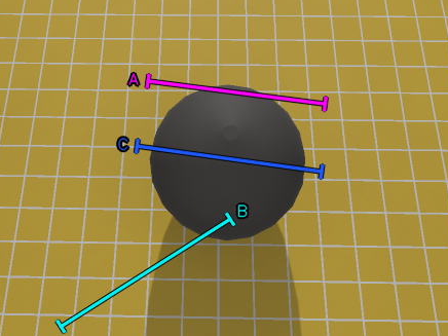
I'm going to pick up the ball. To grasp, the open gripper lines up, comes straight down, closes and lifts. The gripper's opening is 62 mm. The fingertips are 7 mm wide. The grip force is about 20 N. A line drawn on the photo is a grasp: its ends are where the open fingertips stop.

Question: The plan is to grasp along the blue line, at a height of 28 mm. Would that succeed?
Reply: Yes
